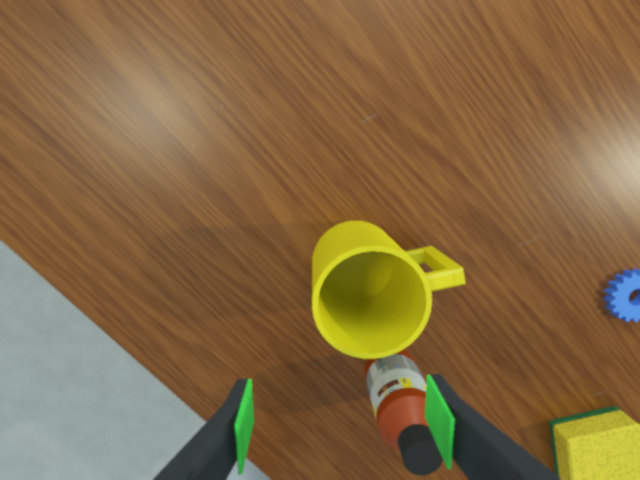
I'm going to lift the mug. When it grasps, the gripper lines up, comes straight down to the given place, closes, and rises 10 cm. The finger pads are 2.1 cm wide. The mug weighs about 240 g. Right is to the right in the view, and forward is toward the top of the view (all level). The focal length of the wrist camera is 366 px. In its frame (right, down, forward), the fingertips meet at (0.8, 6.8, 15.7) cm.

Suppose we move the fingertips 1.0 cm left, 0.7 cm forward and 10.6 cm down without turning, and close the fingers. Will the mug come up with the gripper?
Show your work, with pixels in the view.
Open fingertips: (262, 296) and (367, 293)
Their height above the table: 8.0 cm
Way in: clear.
The fingers overlap it by 2.1 cm from their tips.
Width at the pads: 0.4 cm
Once gripped, the pads press on it about 10° from head-on.
Weight: about 240 g
Center of mass: (368, 275), 4.3 cm horizontally from the middle of where it's gripped
The pads can hold that.
Answer: Yes.
